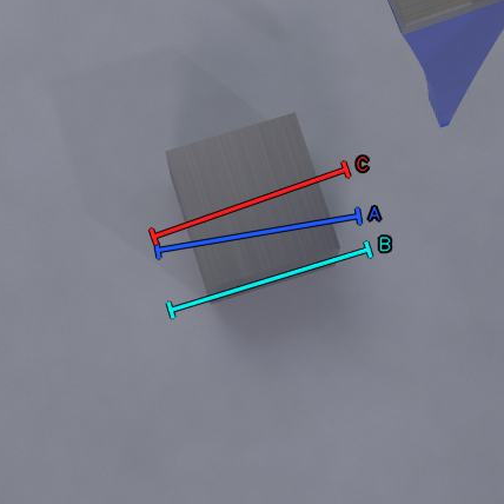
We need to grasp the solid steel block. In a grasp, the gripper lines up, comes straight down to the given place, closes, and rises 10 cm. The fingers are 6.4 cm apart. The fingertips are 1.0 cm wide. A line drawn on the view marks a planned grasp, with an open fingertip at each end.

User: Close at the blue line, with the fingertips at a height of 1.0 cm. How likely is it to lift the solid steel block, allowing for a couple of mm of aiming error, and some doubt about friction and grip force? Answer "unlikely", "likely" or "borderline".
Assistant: likely
